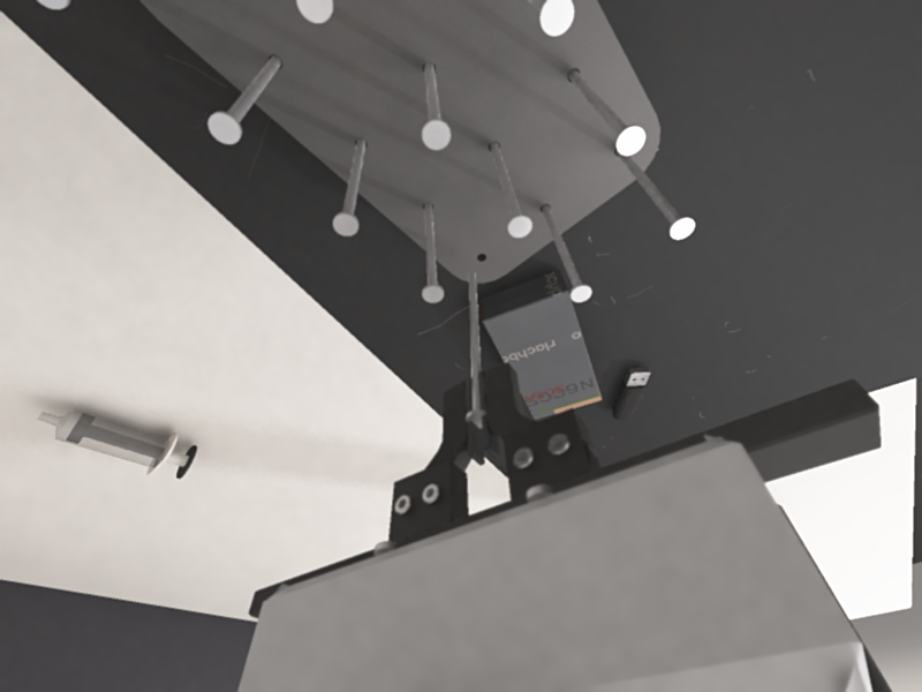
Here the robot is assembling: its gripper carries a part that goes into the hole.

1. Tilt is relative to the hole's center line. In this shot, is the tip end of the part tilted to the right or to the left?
It's tilted to the right.
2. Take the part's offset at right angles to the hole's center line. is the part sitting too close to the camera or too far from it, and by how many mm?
too close to the camera, 1 mm
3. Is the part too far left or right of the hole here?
left
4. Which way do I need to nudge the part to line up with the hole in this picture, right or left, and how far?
Right, 4 mm
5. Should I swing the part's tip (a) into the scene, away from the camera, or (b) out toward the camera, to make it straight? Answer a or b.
b
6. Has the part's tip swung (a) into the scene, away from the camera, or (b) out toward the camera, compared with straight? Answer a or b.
a
